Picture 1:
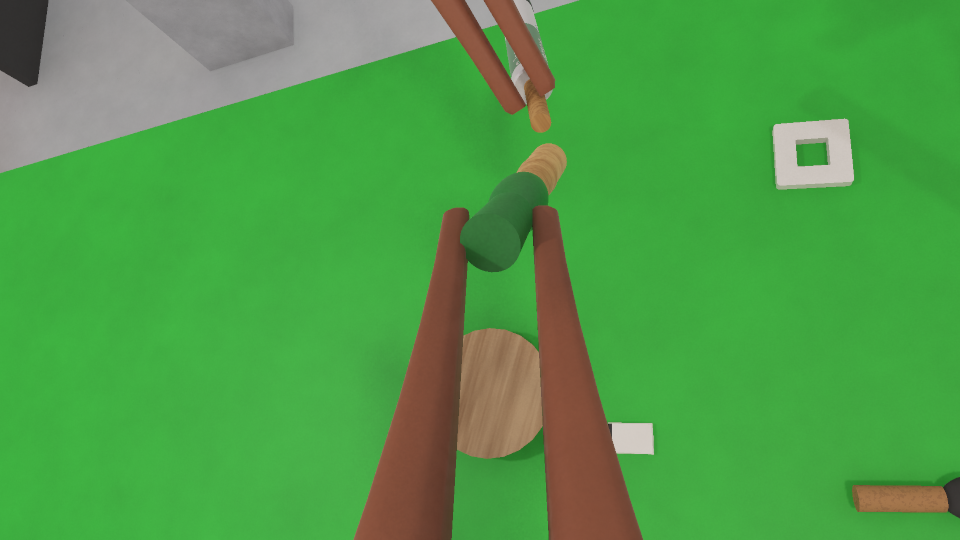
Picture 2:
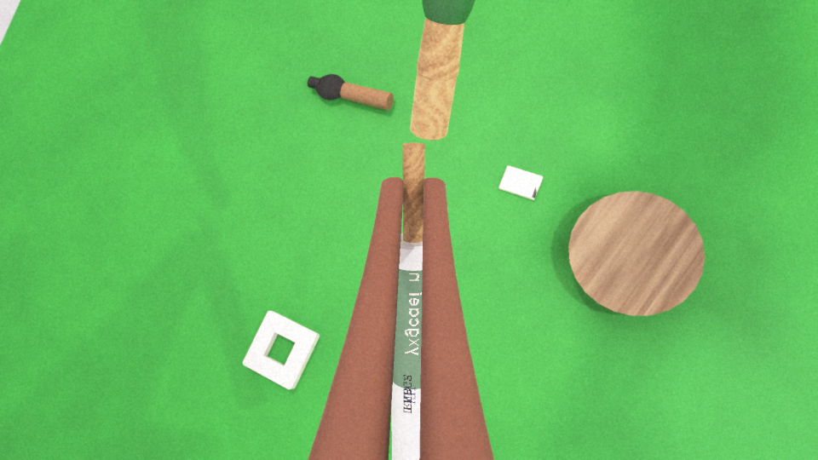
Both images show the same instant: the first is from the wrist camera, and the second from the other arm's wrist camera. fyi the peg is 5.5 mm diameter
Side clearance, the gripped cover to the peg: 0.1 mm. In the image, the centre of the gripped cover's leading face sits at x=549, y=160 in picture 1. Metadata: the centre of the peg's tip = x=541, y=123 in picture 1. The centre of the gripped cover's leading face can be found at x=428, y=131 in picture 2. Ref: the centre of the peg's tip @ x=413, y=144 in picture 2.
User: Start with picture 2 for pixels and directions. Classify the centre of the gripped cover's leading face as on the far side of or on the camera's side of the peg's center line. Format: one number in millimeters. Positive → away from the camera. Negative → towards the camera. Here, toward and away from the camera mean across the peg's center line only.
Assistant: +10.0

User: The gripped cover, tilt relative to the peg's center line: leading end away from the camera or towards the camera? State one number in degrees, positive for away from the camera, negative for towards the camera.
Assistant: +20

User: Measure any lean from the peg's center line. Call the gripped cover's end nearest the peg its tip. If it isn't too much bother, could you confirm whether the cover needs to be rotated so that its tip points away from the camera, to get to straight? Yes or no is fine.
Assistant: No

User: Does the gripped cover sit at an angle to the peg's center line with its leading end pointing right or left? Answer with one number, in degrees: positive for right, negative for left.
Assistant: -7

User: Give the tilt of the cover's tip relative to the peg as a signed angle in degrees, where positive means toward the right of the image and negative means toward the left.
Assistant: -7°

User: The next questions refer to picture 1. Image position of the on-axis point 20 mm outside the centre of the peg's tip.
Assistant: x=548, y=158

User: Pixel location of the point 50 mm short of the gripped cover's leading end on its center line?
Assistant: x=505, y=221

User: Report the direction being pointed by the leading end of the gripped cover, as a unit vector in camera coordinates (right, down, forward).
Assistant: [0.27, -0.40, 0.88]

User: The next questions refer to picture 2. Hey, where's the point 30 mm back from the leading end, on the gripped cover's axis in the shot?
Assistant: x=445, y=15

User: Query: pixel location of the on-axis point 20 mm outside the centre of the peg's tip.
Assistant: x=414, y=59

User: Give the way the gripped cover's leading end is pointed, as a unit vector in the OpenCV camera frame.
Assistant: [-0.11, 0.77, 0.63]

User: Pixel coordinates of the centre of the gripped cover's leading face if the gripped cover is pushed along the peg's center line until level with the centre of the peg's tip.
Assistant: x=428, y=138

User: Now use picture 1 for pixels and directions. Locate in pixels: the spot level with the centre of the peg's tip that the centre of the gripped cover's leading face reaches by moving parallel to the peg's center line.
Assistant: x=548, y=157

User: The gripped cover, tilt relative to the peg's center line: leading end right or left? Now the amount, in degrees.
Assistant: Right, 13°
